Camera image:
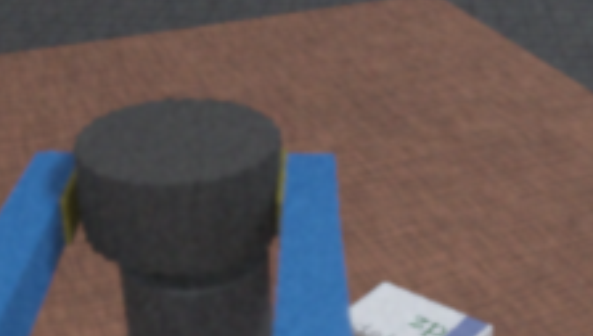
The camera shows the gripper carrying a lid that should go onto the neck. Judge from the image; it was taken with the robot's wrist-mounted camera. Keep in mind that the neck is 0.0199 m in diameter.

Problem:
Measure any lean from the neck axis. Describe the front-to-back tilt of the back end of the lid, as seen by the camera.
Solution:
Leaning away from the camera

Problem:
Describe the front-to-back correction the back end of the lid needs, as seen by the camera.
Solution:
Leaning toward the camera

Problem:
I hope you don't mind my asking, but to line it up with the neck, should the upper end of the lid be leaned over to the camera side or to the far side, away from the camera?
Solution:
Camera side

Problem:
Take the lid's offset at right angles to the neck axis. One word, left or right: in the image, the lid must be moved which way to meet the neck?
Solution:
right
